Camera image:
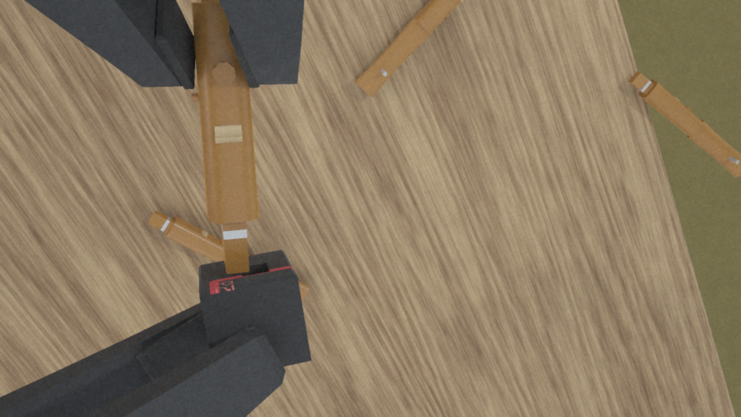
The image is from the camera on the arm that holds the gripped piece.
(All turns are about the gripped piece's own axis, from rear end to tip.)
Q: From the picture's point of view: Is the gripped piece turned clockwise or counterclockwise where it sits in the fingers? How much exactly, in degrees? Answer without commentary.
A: 13° counterclockwise
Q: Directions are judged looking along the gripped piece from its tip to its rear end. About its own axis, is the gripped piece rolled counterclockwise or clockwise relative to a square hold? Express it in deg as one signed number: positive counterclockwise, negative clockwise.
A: -13
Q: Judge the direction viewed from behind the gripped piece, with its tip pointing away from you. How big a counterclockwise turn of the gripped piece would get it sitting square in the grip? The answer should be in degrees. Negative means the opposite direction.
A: -13
